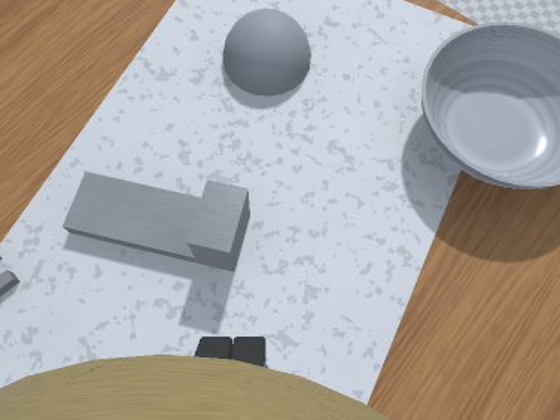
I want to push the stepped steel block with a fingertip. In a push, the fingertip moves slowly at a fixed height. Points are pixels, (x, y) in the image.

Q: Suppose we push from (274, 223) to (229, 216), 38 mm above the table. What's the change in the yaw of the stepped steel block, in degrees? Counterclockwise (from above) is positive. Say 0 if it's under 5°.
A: 0
